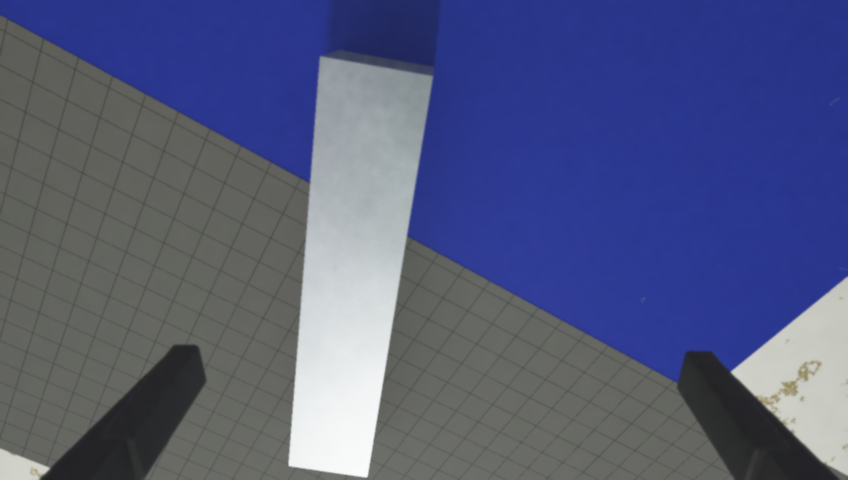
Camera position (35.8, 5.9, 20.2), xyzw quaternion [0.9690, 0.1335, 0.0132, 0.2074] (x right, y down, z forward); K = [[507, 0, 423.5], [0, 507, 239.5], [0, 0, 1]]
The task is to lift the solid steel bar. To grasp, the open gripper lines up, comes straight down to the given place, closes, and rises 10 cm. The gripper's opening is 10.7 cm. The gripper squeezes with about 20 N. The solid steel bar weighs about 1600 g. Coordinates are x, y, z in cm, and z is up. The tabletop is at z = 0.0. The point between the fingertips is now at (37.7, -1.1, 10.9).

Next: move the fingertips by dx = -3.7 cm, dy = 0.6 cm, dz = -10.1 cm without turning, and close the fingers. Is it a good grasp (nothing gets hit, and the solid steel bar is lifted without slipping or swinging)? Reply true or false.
false
